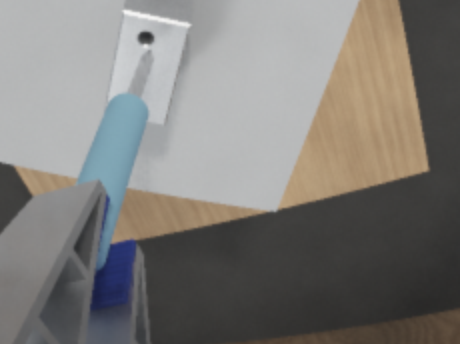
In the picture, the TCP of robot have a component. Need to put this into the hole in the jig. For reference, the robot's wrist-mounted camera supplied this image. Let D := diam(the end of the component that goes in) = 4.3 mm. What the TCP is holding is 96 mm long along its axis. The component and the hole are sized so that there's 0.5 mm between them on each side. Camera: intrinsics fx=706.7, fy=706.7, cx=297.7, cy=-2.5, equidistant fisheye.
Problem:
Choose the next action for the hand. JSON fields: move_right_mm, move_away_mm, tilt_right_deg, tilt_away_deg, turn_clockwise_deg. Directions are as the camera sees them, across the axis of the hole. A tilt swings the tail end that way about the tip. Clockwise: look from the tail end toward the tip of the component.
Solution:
{"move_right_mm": -1.9, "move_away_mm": -1.5, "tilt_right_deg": 6, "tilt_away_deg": 6, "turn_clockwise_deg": 0}
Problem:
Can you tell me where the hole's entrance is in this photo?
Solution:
(145, 39)
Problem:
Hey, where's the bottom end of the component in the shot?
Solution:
(150, 50)
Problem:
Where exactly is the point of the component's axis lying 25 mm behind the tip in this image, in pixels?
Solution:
(136, 88)
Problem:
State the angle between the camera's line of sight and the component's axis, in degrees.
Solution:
28
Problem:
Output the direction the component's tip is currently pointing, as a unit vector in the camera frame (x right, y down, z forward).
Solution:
[-0.02, -0.37, 0.93]
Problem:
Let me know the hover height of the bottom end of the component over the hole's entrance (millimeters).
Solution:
3.5
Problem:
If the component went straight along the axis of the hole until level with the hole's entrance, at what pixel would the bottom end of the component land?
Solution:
(151, 44)
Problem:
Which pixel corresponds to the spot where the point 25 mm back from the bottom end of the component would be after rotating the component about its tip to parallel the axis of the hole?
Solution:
(144, 97)
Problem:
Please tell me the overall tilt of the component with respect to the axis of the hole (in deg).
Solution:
8
